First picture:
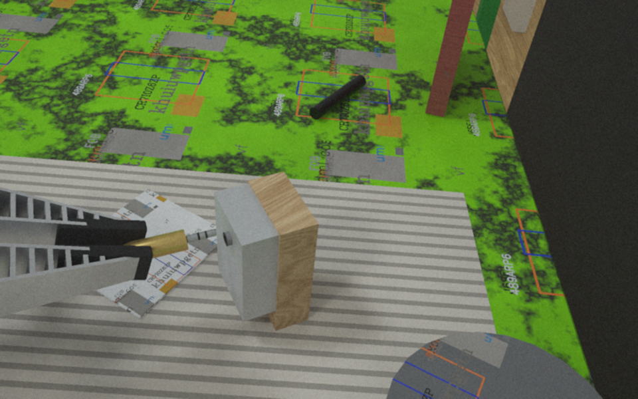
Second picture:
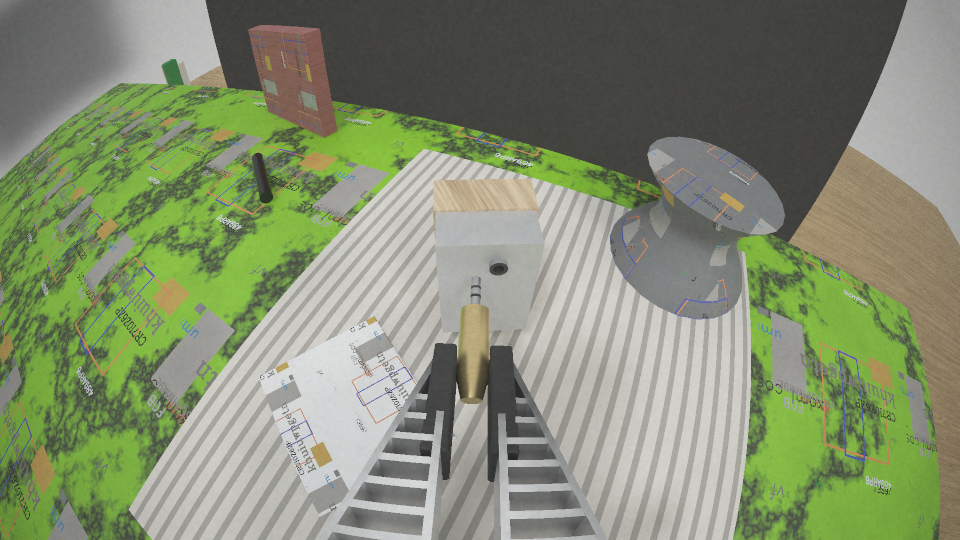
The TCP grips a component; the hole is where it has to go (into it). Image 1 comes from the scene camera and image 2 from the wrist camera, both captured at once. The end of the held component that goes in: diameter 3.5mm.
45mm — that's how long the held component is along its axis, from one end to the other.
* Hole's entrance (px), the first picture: (225, 239)
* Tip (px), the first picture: (216, 232)
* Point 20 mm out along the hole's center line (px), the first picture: (182, 251)
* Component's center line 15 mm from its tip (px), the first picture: (183, 239)
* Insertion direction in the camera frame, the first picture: [0.89, -0.24, 0.38]
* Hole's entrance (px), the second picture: (498, 269)
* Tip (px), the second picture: (476, 278)
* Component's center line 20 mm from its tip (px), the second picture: (474, 327)
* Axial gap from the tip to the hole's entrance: 2 mm
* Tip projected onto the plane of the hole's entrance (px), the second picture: (476, 273)
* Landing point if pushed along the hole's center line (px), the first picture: (219, 231)
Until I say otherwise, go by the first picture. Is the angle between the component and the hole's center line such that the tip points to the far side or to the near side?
Near side
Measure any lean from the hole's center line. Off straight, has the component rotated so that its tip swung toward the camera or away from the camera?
Toward the camera
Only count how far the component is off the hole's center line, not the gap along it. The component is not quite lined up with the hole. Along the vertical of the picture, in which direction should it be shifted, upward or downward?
Downward
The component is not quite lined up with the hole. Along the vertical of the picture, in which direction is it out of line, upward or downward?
Upward
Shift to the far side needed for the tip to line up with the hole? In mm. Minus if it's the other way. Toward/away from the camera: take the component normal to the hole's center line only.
-7
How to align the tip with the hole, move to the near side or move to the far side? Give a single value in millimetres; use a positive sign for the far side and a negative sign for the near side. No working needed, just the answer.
-7
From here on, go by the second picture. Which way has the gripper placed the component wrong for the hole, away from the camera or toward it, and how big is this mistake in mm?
Away from the camera, 1 mm.
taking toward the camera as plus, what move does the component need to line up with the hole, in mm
+1 mm
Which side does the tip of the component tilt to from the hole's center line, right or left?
Right
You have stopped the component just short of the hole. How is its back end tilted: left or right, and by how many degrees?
Left, 5.7°
